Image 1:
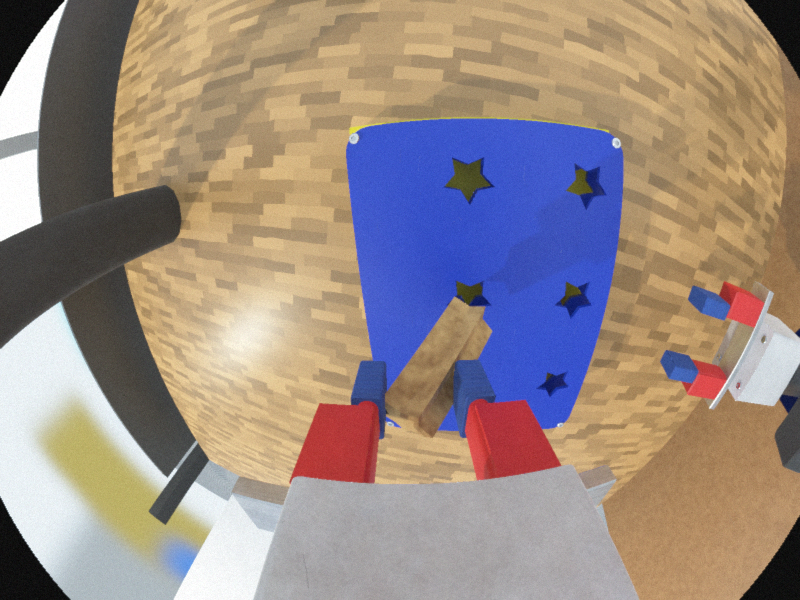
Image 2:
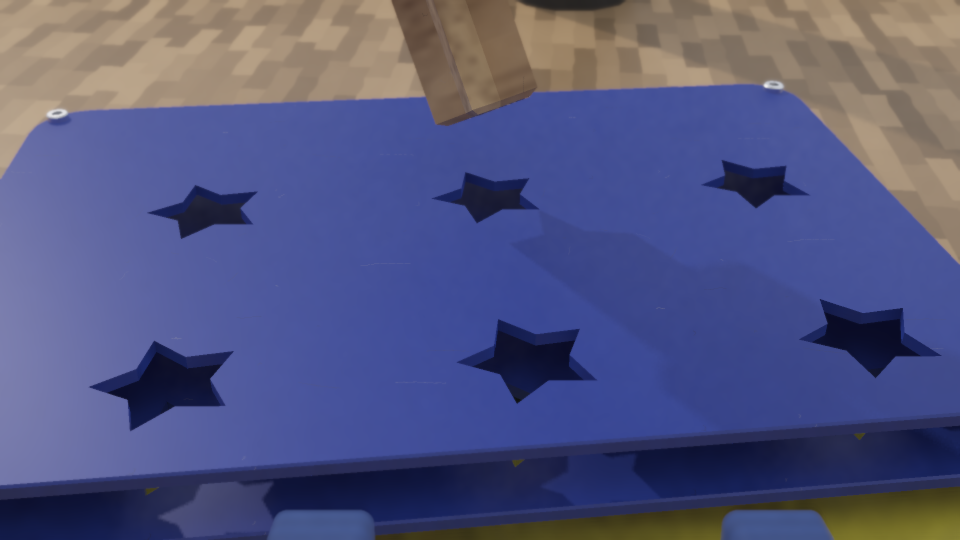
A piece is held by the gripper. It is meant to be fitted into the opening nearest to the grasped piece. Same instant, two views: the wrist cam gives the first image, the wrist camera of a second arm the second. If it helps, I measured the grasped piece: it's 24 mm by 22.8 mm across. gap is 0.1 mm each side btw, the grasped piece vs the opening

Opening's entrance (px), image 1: (469, 298)
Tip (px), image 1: (470, 315)
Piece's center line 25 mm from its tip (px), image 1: (445, 355)
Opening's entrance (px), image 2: (488, 195)
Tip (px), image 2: (493, 109)
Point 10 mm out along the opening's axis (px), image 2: (488, 155)
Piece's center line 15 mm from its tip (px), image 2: (469, 42)
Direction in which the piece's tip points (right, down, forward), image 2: [0.34, 0.93, 0.13]
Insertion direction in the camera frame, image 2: [-0.01, 0.85, 0.53]
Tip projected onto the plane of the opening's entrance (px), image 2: (492, 194)
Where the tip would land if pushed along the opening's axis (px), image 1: (468, 297)

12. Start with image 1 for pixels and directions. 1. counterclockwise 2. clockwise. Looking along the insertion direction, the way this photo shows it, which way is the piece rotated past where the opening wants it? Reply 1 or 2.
2

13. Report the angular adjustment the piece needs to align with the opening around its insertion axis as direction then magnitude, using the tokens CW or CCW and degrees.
CCW 4

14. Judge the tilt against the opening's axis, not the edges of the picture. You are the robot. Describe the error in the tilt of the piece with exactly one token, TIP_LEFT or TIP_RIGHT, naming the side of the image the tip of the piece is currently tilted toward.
TIP_RIGHT

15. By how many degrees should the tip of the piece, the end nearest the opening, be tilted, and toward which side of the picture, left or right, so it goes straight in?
27° to the left

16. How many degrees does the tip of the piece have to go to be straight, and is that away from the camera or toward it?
16°, away from the camera

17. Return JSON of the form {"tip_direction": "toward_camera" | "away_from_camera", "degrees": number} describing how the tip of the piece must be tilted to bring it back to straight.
{"tip_direction": "away_from_camera", "degrees": 16}

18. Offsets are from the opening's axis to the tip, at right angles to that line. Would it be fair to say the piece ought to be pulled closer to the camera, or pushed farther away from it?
pushed

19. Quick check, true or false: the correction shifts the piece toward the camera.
False

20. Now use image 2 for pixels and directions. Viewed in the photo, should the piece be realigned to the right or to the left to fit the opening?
Left

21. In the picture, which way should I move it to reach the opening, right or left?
left
